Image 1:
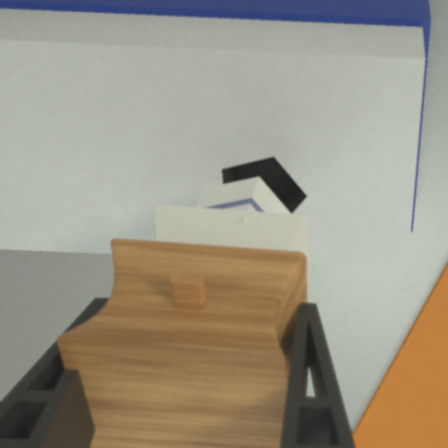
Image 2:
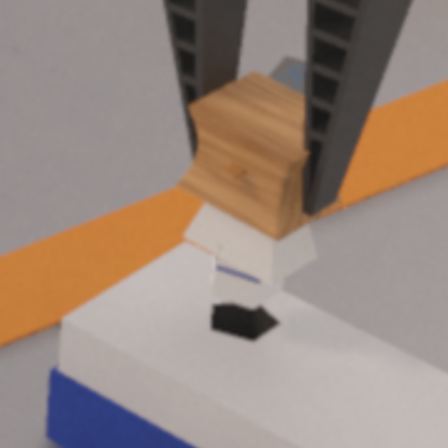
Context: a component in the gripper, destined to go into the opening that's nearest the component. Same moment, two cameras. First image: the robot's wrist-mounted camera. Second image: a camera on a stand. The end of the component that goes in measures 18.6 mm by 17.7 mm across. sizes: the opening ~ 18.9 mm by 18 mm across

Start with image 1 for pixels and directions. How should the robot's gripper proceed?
Tilt the component's rear end 2° right, pivoting on its tip. Shift the component 1.8 mm right and 2.7 mm away from the camera. Then guide it straight in.
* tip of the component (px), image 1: x=247, y=213
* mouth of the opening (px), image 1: x=261, y=194
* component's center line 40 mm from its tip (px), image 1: x=197, y=359
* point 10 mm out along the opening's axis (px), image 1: x=254, y=220
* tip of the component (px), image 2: x=242, y=287
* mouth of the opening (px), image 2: x=242, y=319
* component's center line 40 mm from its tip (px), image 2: x=266, y=151
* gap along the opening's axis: 11.9 mm
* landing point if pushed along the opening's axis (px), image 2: x=238, y=326
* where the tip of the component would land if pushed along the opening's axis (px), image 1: x=255, y=181
